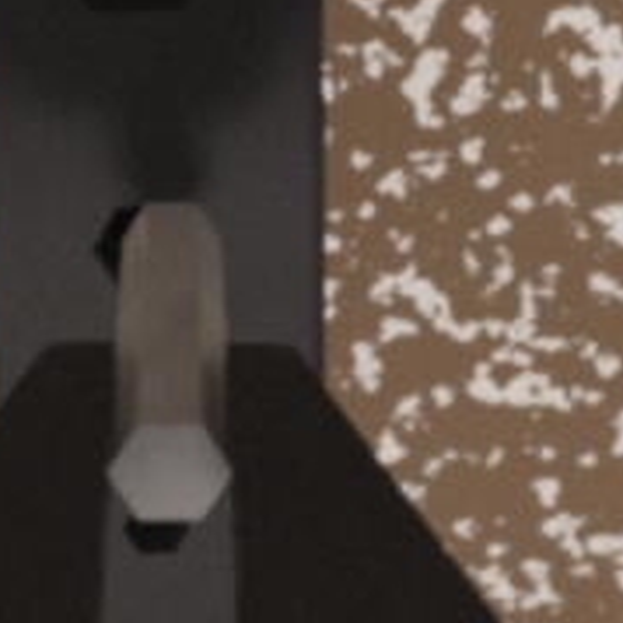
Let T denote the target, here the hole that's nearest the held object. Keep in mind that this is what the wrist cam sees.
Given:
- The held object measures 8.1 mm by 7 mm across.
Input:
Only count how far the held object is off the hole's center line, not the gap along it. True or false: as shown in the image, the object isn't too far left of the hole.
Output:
True
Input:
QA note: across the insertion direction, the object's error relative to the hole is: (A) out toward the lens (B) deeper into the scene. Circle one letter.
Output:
A
